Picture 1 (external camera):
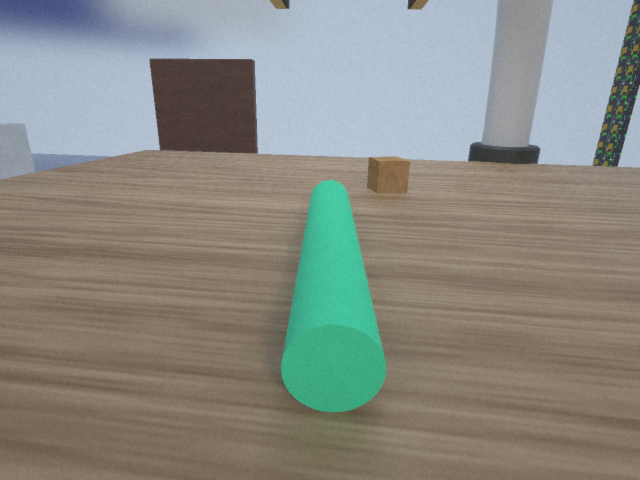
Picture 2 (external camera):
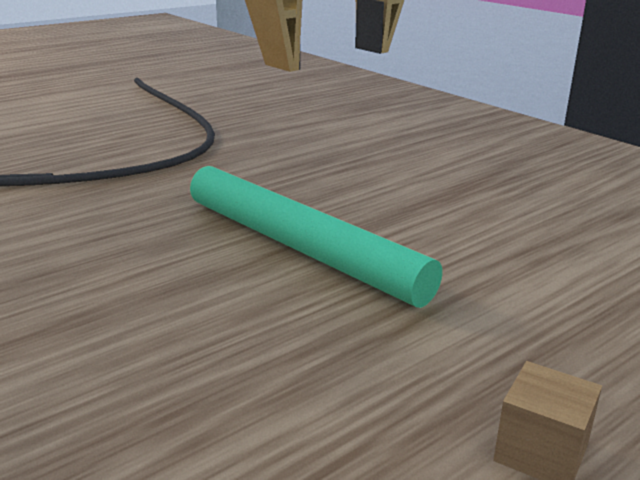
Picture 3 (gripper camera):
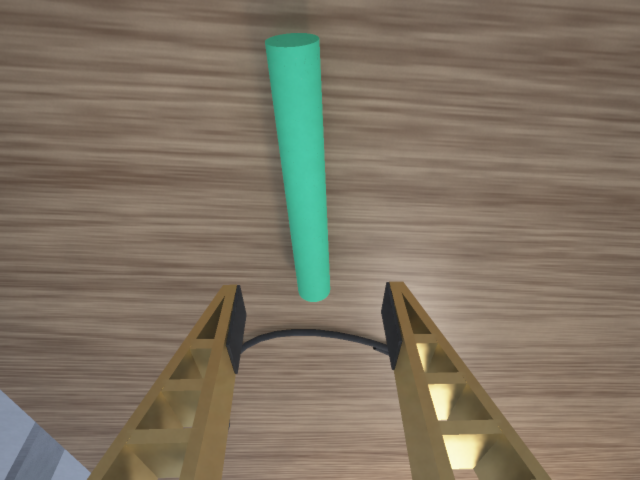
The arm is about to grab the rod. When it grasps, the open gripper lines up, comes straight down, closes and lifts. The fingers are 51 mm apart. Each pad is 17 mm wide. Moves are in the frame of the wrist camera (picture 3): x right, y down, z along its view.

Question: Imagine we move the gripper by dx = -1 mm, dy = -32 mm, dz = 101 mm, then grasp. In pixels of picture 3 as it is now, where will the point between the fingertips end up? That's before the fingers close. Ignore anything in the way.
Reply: (314, 222)

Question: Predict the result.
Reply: It's held firmly, and lifts cleanly.

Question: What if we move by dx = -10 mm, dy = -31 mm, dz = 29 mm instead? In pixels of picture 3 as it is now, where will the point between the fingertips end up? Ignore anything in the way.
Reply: (291, 219)
